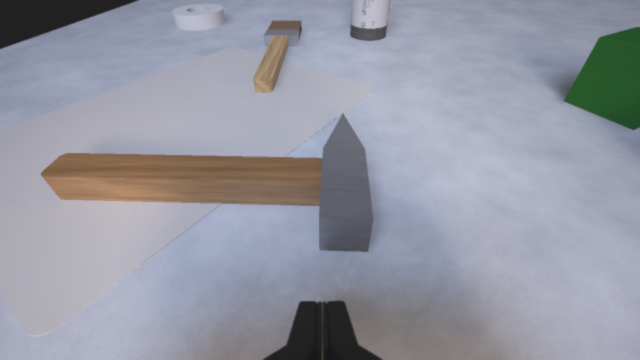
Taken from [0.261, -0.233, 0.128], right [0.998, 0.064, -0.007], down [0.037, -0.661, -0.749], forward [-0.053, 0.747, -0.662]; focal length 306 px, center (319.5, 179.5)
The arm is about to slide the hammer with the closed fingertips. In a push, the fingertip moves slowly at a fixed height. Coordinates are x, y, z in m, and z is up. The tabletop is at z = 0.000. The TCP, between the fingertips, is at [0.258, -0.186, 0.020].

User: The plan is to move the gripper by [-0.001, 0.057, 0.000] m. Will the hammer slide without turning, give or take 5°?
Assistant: Yes

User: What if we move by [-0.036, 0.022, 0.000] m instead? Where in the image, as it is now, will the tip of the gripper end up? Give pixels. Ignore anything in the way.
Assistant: [238, 264]

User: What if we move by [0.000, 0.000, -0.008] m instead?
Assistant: [322, 333]

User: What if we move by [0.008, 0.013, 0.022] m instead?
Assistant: [347, 256]

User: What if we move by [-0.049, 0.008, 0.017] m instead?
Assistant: [177, 269]

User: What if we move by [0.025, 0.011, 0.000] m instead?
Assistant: [391, 297]

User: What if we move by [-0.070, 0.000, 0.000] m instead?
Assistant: [129, 311]

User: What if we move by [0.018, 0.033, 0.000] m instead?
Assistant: [369, 249]

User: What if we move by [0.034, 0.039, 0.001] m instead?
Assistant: [404, 237]
